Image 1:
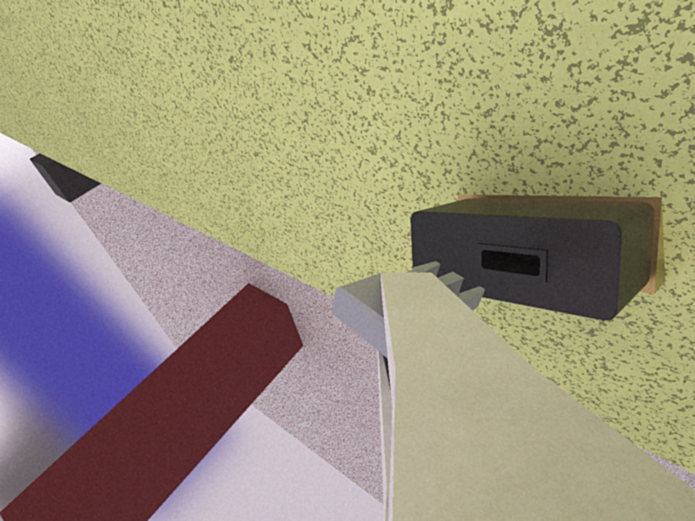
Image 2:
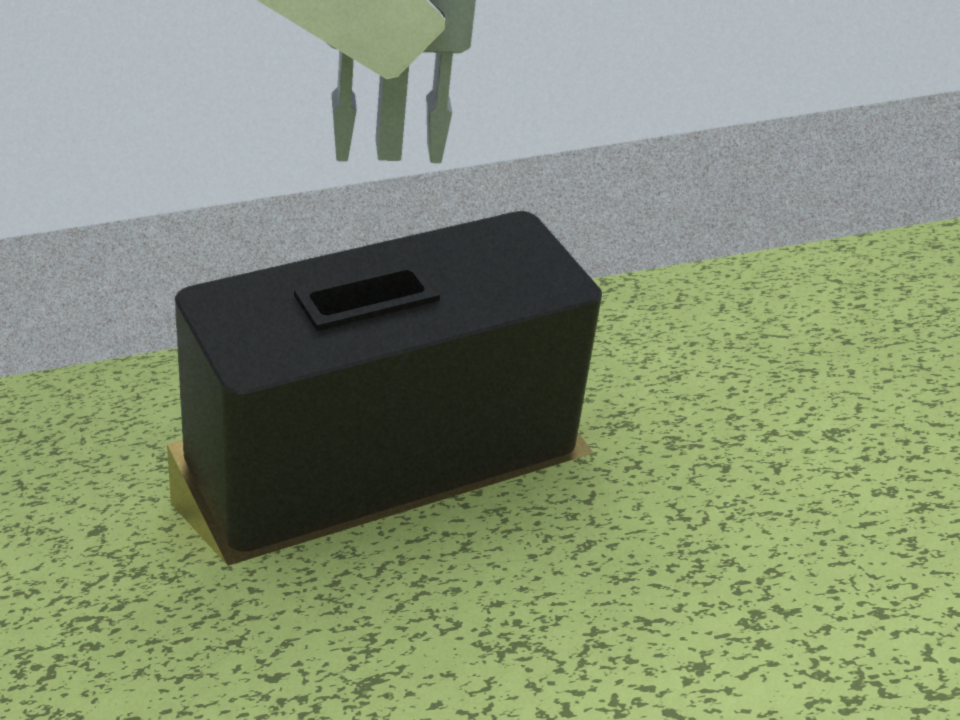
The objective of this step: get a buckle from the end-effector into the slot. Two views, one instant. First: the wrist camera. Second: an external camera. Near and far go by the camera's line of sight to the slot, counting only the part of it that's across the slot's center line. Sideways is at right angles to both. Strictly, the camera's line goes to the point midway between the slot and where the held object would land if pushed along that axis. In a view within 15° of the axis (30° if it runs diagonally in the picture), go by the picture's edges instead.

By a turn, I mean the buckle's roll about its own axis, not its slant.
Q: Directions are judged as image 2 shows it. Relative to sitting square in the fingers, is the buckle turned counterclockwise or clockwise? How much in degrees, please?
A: clockwise, 12°

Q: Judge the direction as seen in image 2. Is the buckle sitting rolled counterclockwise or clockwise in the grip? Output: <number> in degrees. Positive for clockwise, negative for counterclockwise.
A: 12

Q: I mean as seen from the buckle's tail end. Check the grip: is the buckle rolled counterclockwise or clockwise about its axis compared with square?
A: clockwise
